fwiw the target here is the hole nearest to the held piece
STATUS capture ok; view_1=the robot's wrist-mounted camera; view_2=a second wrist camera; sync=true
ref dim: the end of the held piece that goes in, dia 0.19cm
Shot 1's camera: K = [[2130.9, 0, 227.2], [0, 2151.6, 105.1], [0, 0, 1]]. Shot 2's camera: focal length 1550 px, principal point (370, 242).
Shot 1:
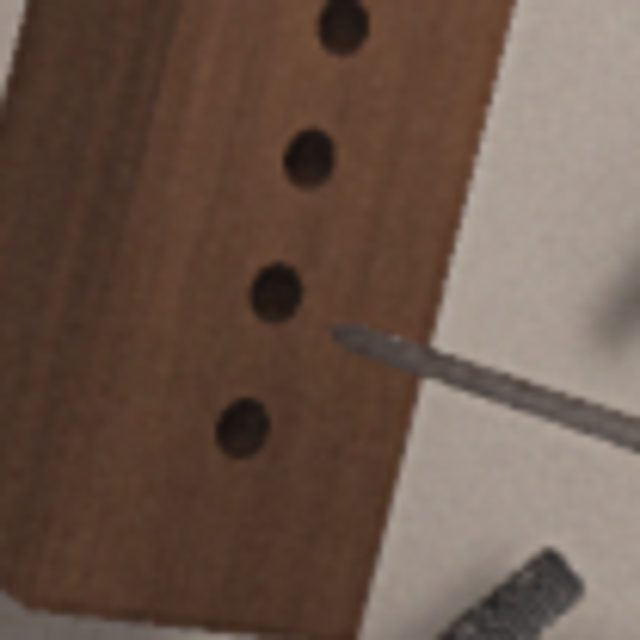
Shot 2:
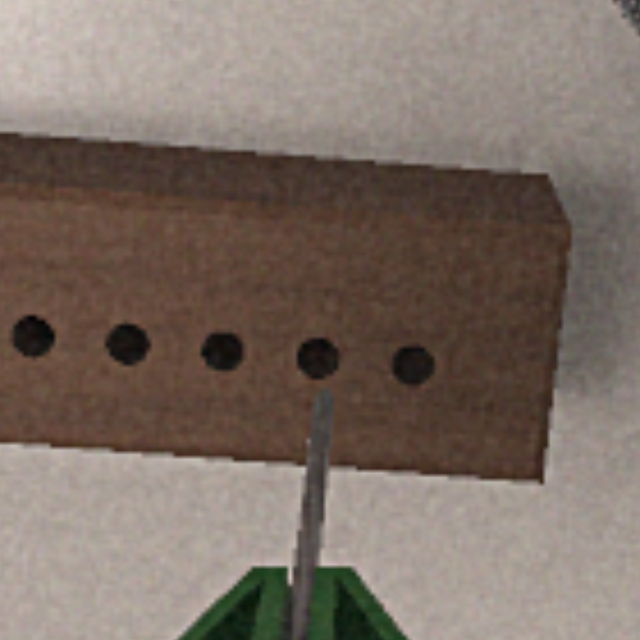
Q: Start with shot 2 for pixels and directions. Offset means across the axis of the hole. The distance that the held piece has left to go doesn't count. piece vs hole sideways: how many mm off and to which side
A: 1.1 mm, right
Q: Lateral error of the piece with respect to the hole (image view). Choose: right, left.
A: Right
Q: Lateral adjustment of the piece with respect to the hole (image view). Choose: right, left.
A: Left
